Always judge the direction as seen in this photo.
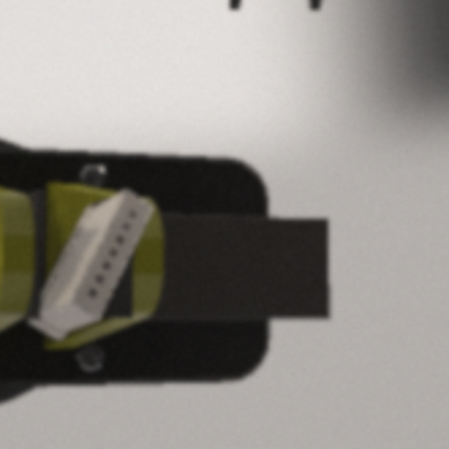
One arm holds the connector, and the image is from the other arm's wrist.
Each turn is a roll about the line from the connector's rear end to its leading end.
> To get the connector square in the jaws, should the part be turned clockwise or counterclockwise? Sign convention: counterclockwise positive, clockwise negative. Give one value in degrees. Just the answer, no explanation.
29
